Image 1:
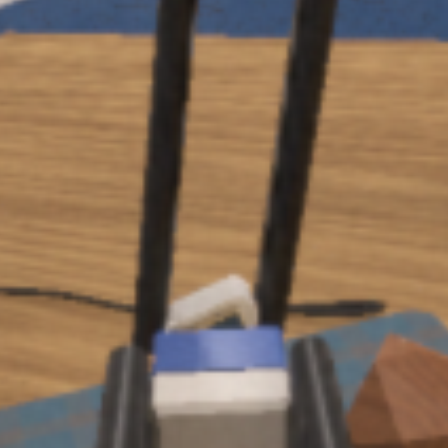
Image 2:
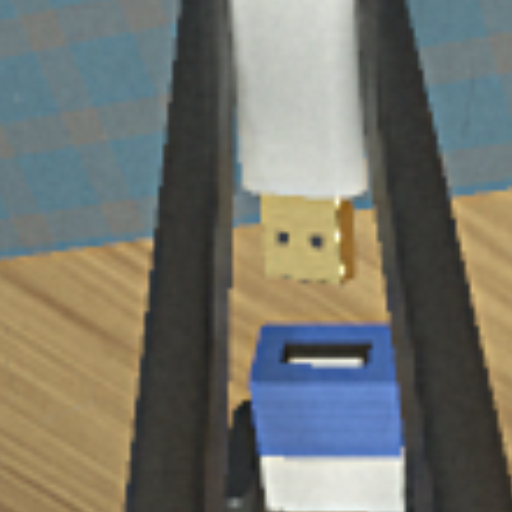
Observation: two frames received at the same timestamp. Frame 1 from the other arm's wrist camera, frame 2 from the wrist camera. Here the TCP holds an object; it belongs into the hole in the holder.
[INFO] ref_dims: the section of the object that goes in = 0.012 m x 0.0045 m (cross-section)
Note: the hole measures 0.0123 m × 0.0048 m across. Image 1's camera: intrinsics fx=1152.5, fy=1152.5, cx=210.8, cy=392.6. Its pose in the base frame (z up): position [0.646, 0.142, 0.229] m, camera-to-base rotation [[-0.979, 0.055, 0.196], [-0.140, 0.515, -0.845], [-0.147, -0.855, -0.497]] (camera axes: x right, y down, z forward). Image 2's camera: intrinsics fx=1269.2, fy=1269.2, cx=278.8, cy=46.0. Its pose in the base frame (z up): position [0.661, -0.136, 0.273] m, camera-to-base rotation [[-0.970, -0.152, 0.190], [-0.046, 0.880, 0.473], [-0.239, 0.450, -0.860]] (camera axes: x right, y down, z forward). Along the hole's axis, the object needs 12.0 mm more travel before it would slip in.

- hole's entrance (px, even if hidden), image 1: (219, 365)
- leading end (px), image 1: (211, 337)
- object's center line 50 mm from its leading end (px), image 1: (208, 302)
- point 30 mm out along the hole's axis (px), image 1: (216, 289)
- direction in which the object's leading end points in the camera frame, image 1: [0.02, 0.20, -0.98]
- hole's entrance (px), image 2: (326, 352)
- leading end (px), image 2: (310, 276)
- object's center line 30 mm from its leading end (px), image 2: (295, 55)
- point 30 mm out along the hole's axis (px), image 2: (305, 164)
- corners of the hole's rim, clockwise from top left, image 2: (284, 341), (372, 341), (369, 364), (279, 363)
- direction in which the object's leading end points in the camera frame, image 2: [0.07, 0.99, 0.13]
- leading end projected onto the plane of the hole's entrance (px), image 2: (319, 348)
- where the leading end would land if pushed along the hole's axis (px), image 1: (213, 370)

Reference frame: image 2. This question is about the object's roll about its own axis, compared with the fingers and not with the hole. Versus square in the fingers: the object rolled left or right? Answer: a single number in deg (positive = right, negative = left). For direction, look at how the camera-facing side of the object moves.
-31.0

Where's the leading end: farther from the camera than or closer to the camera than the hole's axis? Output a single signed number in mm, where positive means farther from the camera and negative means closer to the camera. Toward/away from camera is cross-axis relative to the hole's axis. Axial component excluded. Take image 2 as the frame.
1.2

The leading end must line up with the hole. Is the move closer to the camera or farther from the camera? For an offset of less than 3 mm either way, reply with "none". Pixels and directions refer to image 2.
none

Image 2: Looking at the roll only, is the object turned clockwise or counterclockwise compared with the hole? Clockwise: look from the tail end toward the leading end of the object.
clockwise

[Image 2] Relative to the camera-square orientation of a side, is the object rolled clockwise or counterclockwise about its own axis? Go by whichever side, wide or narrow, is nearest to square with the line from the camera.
clockwise

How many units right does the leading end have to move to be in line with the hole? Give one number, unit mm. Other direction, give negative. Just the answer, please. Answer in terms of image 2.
0.9

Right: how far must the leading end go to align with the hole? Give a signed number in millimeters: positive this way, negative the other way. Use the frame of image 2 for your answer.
0.9

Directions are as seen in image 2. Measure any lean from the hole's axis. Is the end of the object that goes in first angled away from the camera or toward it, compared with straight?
toward

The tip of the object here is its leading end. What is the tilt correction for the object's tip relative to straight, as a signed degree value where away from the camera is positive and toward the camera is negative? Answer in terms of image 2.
+17.4°
